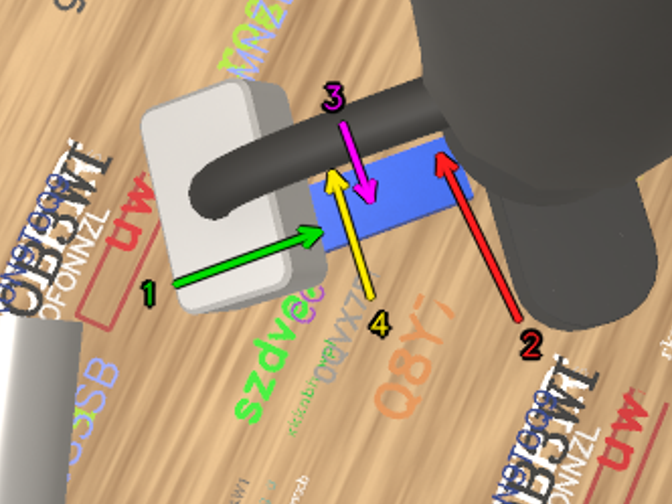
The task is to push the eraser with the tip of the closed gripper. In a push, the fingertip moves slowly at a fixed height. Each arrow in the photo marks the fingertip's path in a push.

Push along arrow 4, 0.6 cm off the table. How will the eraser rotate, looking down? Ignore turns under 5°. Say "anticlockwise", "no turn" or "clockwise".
clockwise
